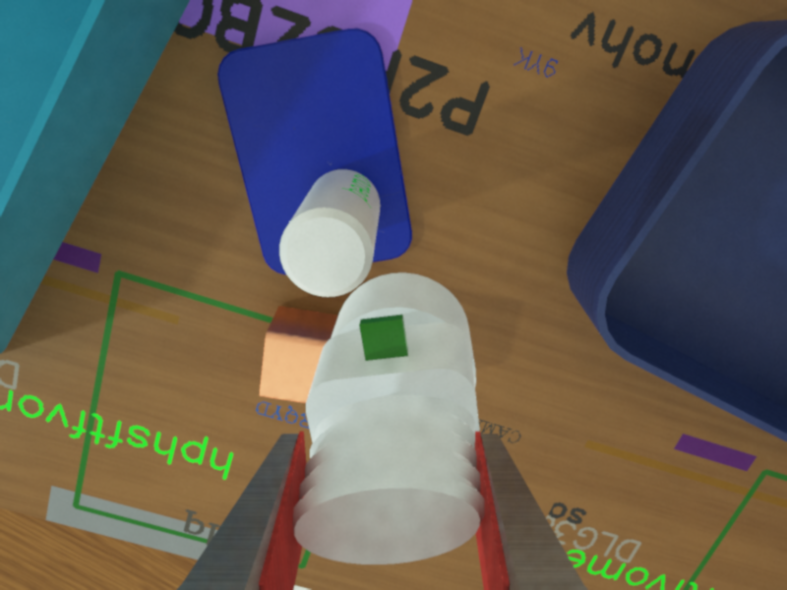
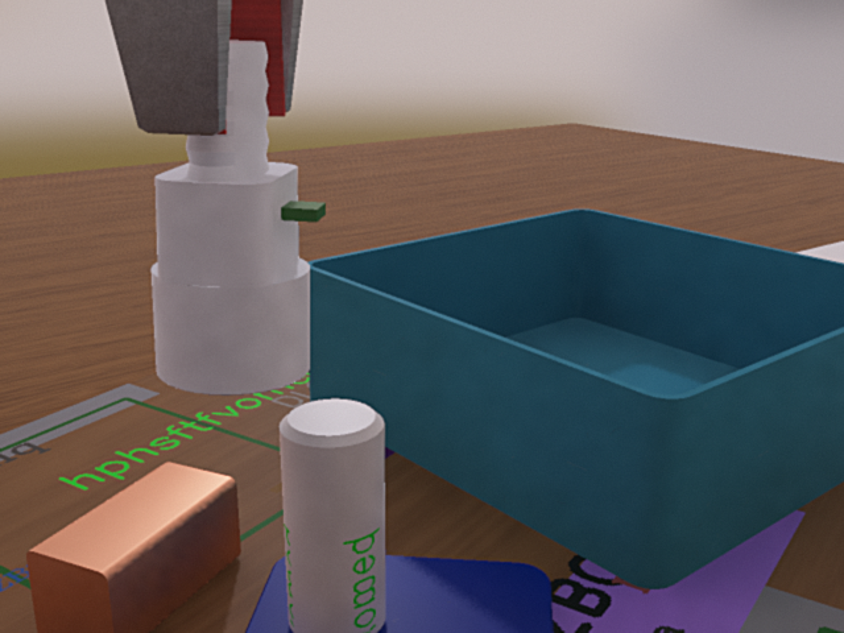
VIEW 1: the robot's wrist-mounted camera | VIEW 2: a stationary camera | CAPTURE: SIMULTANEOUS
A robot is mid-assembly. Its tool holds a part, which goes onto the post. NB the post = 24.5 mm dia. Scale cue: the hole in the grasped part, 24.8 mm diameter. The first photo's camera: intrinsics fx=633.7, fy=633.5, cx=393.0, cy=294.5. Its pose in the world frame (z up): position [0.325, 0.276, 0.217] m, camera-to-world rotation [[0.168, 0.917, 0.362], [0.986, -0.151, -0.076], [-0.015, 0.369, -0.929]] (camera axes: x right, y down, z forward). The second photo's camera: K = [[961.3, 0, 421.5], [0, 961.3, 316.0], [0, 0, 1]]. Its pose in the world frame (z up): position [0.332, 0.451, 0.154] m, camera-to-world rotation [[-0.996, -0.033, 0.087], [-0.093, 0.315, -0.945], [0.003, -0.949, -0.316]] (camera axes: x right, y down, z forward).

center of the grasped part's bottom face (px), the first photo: (402, 335)
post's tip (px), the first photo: (325, 255)
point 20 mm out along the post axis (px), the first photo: (315, 282)
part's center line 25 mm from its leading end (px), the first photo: (398, 385)
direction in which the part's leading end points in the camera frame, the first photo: [0.05, -0.35, 0.94]
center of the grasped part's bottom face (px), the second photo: (234, 367)
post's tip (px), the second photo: (331, 416)
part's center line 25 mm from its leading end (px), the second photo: (231, 253)
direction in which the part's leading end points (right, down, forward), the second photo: [-0.03, 0.96, 0.29]
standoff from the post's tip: 18.4 mm
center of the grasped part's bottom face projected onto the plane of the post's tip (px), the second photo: (239, 446)
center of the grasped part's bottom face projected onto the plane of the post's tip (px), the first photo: (402, 306)
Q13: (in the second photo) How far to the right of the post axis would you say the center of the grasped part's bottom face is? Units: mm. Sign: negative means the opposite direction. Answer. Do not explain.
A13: -20.9
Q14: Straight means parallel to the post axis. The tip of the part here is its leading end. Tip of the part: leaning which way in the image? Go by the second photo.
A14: Left
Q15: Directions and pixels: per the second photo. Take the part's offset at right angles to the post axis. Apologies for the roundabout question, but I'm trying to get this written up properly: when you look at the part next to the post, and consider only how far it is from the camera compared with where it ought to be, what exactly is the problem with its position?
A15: It's too close to the camera
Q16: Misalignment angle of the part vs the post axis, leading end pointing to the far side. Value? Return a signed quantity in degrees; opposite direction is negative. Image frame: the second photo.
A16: -1
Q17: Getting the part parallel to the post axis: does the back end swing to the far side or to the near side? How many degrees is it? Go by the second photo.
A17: 1° to the near side
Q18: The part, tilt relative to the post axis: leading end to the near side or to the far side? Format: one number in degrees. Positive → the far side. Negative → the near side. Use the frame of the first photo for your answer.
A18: 1
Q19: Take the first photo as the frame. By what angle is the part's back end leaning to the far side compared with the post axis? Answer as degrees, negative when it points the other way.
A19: -1
